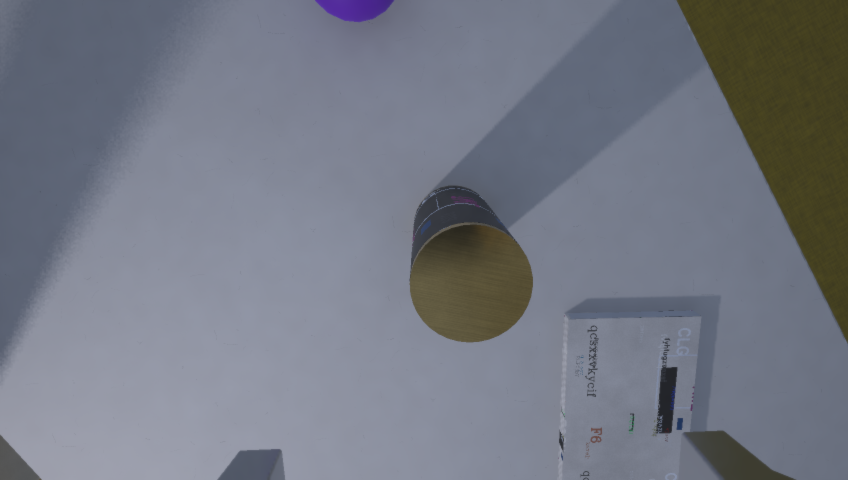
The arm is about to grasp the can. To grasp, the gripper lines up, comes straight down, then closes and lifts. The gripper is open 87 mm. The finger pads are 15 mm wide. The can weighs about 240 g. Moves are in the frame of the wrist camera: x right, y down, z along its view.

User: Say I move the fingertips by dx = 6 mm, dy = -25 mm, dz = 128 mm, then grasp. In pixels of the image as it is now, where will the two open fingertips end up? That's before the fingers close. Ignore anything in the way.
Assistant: [369, 300] and [558, 292]

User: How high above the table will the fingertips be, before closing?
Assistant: 119 mm

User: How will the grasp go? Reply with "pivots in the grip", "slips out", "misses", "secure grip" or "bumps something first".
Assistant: secure grip

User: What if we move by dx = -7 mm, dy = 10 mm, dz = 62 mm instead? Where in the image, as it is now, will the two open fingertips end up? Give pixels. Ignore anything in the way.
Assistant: [312, 426] and [571, 415]

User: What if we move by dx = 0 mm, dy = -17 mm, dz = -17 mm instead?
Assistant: [262, 426] and [721, 407]

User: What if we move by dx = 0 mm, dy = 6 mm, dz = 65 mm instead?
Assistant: [334, 410] and [588, 400]
